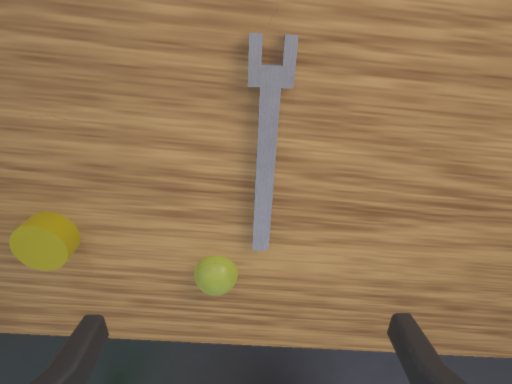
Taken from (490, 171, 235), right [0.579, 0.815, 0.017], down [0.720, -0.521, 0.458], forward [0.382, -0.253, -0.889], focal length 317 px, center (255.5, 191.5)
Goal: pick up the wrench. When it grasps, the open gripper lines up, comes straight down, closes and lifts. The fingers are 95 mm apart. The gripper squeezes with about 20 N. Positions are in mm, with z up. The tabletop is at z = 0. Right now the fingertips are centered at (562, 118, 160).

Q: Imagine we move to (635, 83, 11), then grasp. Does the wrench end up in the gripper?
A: No.
